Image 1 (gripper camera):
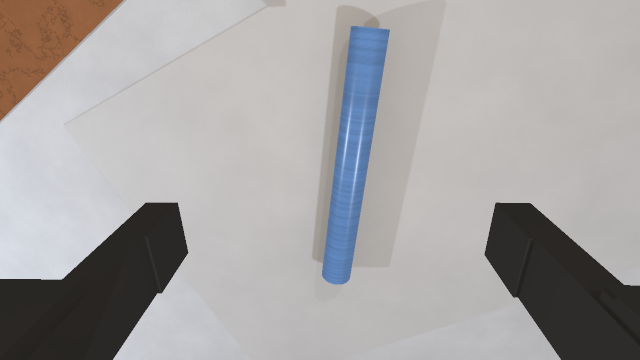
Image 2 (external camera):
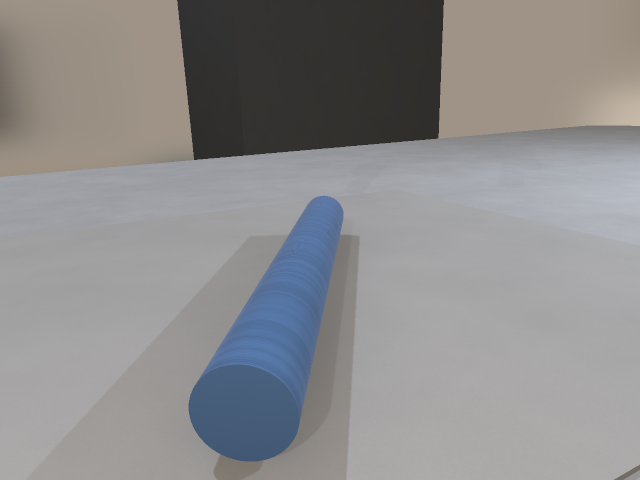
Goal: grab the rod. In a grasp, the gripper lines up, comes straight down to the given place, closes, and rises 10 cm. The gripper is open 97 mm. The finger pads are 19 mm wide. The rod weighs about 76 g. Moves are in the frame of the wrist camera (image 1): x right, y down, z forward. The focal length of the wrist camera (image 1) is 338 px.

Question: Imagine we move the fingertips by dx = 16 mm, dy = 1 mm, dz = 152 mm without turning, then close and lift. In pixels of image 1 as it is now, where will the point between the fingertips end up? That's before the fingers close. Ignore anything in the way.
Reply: [346, 201]

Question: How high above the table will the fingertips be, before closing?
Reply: 9 mm

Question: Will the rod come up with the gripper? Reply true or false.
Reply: true

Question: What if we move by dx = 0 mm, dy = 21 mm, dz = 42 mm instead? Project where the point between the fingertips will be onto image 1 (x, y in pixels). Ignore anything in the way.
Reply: [329, 263]

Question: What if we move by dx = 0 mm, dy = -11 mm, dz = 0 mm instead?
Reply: [333, 194]

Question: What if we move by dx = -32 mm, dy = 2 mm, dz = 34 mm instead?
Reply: [253, 221]

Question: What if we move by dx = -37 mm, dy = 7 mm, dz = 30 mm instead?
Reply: [240, 234]

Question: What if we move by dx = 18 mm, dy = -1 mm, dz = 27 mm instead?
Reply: [375, 215]

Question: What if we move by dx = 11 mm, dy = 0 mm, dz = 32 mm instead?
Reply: [357, 217]

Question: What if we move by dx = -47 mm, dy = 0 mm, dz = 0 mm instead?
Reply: [186, 228]
